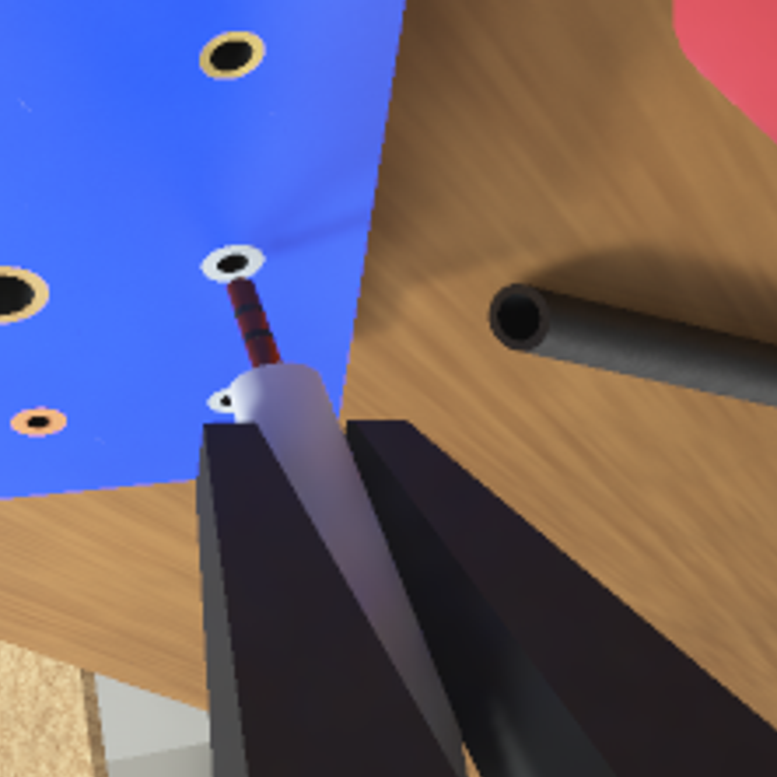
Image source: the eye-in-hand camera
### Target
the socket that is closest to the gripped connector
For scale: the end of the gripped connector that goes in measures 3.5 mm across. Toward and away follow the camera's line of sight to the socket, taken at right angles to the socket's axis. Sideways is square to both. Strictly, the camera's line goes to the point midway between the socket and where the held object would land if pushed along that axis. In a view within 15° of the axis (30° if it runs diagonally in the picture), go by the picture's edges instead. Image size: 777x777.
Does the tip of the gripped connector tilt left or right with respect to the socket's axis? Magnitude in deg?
0°
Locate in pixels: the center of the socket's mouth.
(232, 263)
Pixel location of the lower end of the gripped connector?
(238, 282)
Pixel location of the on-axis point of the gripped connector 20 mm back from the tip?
(292, 438)
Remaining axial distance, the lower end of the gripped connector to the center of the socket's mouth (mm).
3 mm
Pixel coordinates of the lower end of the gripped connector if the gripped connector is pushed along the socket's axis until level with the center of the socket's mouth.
(232, 263)
